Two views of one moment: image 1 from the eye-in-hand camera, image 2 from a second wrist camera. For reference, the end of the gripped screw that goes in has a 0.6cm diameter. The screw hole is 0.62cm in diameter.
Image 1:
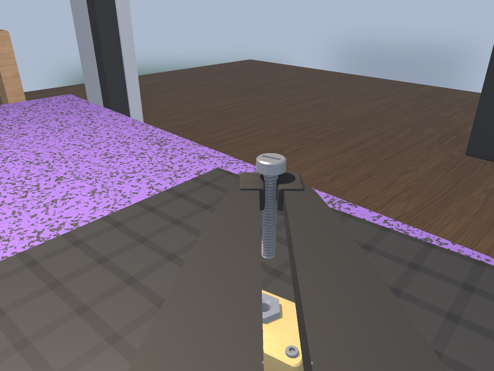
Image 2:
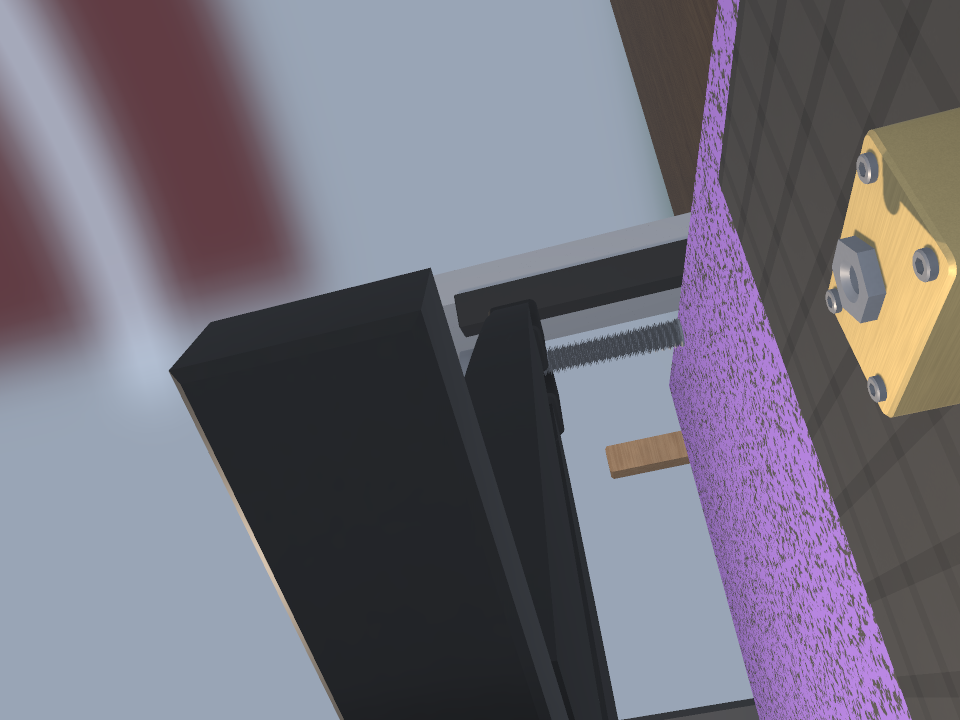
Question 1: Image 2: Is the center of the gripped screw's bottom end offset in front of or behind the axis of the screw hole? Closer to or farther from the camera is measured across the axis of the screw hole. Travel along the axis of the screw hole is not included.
in front
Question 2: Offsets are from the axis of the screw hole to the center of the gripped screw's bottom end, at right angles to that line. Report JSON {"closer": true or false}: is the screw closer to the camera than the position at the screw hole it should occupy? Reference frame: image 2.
{"closer": true}
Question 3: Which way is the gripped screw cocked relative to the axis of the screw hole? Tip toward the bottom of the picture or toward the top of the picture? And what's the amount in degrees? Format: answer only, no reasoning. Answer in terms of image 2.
0.6 deg down
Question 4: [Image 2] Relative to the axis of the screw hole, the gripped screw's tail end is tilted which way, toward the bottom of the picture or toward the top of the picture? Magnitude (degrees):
0.6 deg up
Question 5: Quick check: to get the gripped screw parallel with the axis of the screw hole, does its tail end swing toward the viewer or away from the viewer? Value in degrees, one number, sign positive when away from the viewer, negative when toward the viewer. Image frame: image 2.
-0.8
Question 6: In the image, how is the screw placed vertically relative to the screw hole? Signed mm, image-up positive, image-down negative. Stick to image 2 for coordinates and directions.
-2 mm
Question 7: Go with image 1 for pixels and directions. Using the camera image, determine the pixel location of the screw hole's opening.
[263, 305]
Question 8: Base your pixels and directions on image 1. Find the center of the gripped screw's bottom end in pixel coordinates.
[268, 255]
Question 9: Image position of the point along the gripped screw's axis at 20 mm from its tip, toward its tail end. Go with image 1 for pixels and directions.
[269, 213]
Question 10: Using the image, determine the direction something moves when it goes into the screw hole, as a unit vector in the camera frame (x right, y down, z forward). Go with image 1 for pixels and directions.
[0.00, 0.90, 0.44]
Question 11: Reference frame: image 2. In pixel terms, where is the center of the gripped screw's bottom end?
[681, 332]
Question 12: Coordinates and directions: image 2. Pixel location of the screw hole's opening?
[849, 281]
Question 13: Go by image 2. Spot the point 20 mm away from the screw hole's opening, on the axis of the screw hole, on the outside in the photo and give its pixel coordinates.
[748, 304]
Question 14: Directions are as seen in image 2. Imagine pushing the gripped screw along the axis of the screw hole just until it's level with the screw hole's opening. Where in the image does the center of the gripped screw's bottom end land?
[866, 290]
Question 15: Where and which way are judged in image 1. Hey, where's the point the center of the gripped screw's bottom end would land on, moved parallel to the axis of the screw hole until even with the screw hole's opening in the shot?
[266, 317]
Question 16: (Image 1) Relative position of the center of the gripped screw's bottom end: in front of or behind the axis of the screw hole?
in front
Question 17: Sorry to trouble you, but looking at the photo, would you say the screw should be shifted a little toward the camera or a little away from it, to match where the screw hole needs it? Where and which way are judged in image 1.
away
